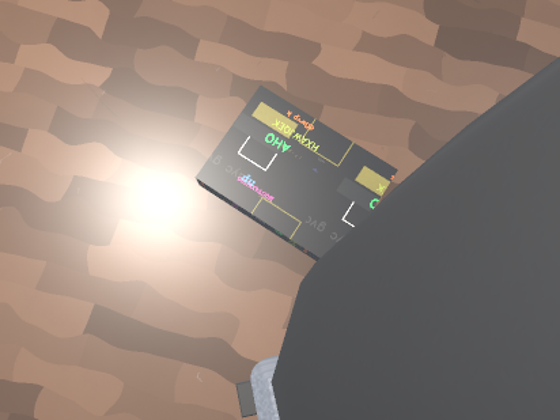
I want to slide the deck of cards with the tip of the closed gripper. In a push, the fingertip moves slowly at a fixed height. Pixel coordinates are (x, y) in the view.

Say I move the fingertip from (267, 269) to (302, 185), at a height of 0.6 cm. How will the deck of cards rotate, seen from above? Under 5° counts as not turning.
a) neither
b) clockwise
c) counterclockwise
c
